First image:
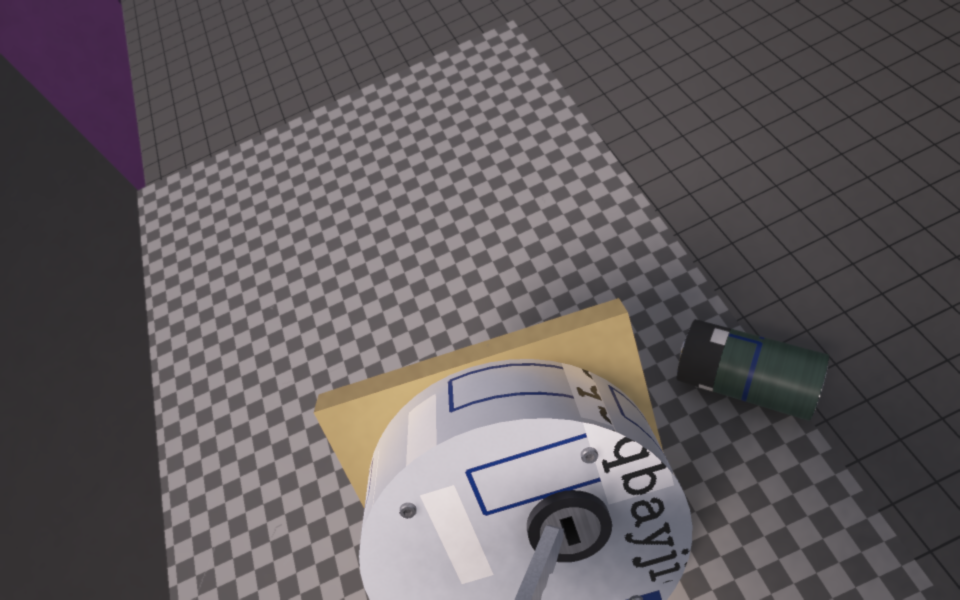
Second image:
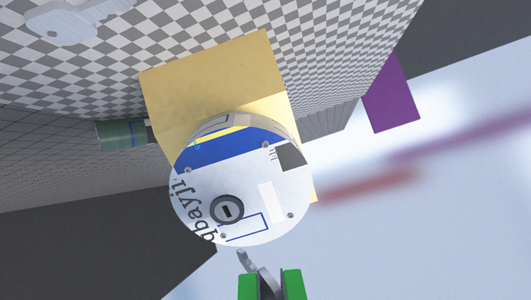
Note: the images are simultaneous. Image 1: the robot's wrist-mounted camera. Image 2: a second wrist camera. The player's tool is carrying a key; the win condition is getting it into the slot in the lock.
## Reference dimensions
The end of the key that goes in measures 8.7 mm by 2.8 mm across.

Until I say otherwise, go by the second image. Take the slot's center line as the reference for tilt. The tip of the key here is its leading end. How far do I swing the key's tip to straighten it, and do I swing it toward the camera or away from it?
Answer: 10°, toward the camera

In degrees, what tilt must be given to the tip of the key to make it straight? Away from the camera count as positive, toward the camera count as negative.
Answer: -10°

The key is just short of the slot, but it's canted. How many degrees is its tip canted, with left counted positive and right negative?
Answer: +26°

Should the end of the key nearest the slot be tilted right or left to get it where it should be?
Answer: right

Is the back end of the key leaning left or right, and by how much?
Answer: Right, 26°

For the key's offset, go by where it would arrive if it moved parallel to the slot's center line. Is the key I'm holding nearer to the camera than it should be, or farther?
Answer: It's farther than it should be.

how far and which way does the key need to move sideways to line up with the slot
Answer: 8.3 mm left

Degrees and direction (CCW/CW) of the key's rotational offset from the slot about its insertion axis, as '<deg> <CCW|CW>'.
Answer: 15 CW

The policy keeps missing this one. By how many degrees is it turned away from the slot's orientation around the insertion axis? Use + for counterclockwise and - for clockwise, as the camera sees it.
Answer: -15°

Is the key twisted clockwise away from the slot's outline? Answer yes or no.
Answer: Yes
